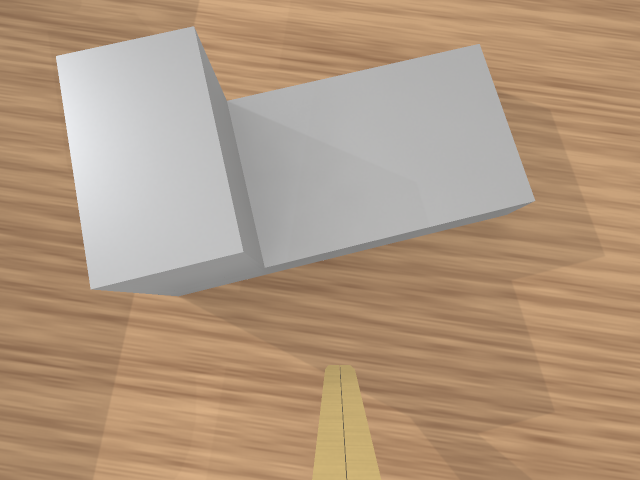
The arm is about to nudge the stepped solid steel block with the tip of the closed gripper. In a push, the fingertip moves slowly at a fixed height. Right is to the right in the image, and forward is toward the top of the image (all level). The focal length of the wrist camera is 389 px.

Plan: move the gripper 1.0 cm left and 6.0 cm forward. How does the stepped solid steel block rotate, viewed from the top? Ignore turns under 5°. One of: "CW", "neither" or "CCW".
CCW
